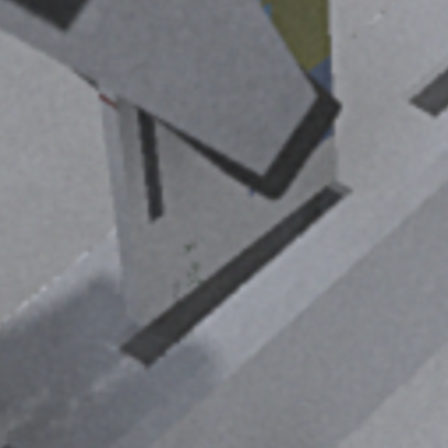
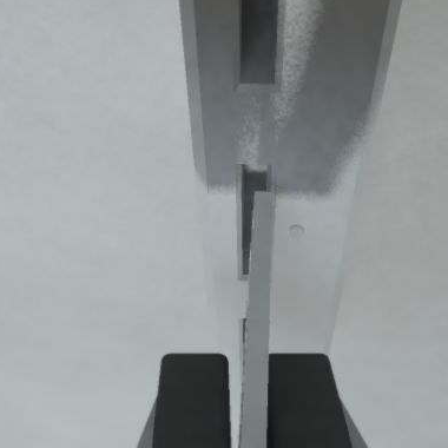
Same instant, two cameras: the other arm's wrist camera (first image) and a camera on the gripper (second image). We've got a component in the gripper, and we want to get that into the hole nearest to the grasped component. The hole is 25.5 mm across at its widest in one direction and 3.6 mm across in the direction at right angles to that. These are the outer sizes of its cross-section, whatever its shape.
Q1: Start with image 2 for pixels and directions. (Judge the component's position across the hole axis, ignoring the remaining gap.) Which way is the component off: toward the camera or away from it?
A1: Away from the camera, 0.8 mm.
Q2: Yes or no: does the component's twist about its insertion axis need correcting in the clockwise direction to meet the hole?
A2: No
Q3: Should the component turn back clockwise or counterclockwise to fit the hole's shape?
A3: counterclockwise
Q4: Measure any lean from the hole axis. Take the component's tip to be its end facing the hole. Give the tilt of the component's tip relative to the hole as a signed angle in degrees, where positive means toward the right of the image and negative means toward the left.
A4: +3°
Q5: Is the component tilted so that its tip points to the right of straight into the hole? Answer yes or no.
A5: yes
